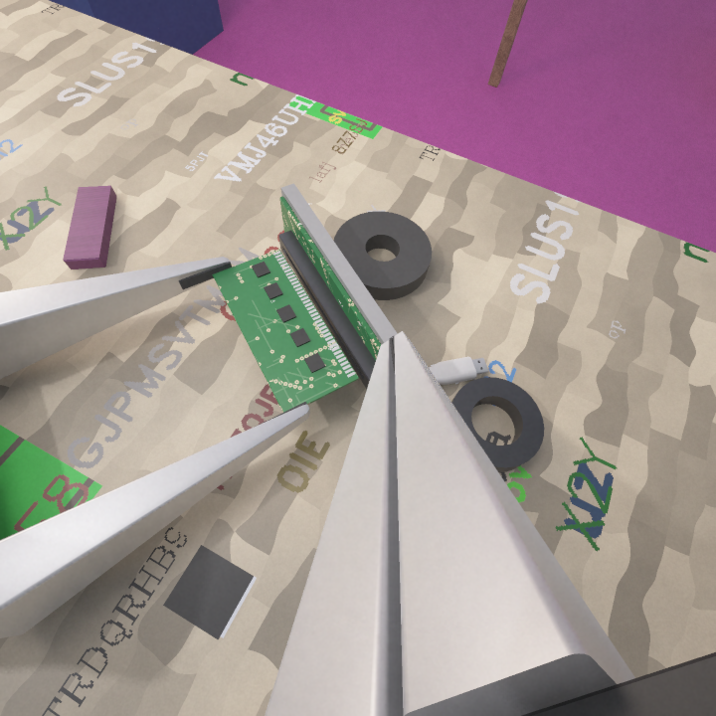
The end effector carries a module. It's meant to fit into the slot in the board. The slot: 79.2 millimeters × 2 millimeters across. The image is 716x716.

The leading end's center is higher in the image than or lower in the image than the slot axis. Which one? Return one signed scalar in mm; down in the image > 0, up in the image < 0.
0
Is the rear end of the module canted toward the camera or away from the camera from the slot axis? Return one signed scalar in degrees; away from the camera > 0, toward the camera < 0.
0
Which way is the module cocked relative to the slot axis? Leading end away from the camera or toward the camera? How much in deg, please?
0 degrees
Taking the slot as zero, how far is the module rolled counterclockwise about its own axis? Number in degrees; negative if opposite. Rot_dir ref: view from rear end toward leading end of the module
0
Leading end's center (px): [316, 309]
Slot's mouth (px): [320, 308]
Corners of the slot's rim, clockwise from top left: [284, 249], [361, 373], [361, 375], [284, 251]
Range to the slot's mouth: 20.2 cm
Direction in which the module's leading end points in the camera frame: [0.87, -0.42, 0.27]
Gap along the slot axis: 2 mm
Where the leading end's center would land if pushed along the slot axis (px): [320, 307]
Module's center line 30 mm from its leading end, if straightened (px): [255, 335]
